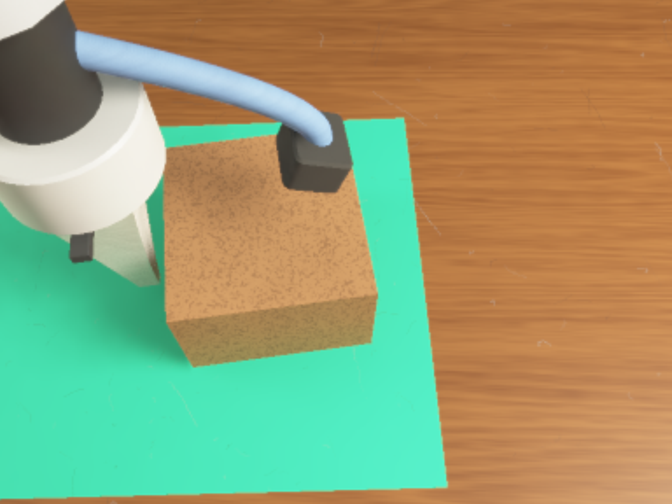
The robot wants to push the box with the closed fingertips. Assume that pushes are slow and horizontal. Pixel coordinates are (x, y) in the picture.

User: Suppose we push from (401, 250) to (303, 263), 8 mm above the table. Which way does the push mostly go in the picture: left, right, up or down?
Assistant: left

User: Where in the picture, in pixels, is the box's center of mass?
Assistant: (268, 247)

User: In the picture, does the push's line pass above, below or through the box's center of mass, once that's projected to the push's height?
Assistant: Through it

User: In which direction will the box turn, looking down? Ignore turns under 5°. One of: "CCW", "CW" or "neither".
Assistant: neither
